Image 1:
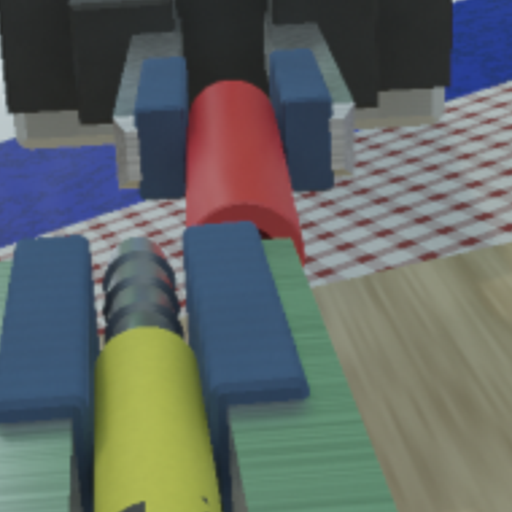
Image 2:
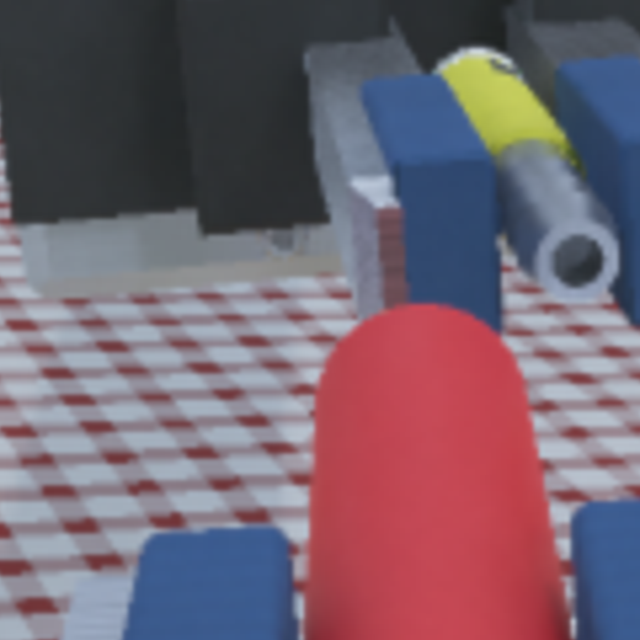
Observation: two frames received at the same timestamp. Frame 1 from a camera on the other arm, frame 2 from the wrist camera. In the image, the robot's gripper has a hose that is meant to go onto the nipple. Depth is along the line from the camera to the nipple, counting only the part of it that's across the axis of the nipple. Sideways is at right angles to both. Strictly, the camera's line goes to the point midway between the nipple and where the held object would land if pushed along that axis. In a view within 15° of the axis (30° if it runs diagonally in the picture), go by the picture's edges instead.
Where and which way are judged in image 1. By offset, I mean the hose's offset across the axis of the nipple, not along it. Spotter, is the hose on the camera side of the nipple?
No
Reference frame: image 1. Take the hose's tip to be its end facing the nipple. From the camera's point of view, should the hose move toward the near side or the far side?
Toward the near side.
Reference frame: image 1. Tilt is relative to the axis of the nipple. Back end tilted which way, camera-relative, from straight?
Away from the camera.
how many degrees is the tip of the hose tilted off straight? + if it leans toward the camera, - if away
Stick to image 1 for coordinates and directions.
+2°
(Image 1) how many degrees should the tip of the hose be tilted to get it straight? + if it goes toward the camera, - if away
-2°
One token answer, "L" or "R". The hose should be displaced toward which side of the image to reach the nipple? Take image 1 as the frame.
L
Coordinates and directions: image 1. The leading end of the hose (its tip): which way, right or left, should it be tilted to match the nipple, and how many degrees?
Right, 4°
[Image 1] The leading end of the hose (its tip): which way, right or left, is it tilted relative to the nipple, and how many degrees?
Left, 4°
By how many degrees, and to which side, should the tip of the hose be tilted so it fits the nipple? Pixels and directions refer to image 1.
4° to the right
